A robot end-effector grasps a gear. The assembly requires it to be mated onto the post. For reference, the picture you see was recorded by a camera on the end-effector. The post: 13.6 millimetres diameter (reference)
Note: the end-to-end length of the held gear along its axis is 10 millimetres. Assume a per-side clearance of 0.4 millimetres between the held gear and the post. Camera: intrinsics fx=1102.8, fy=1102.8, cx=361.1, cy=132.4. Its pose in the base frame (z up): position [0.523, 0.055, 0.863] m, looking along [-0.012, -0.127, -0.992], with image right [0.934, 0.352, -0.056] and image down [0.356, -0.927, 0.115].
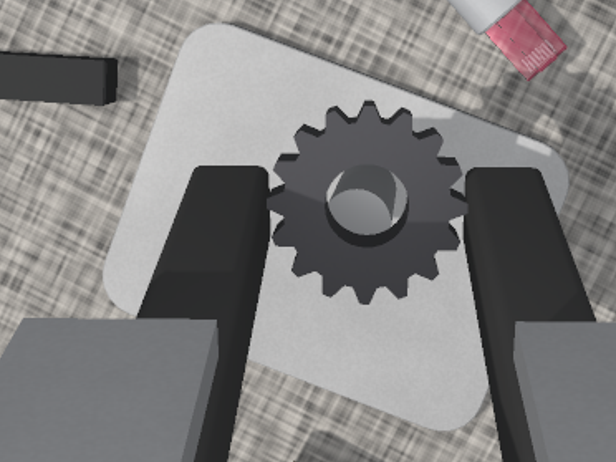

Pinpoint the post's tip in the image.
(356, 223)
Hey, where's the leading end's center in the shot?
(366, 195)
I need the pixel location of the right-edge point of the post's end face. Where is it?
(391, 223)
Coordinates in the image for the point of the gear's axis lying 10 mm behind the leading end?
(366, 205)
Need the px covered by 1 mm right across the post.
5.1
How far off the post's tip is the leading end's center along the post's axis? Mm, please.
Can't tell exactly from nearly end-on: roughly 13 to 36 mm. A look from the side would settle it.
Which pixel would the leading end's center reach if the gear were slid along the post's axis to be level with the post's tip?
(372, 178)
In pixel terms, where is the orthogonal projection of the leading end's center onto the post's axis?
(350, 243)
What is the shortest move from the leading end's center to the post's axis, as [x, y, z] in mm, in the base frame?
[0.3, -9.3, 0.0]
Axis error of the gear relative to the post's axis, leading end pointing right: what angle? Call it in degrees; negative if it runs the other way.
-3
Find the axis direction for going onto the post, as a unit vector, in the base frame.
[0.00, 0.00, -1.00]
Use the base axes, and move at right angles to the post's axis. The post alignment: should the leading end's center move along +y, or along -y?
-y
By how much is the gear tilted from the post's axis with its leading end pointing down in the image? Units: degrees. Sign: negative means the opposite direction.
0
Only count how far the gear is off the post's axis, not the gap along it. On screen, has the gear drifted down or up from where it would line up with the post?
Up
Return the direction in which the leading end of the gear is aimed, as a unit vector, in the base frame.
[-0.05, -0.02, -1.00]
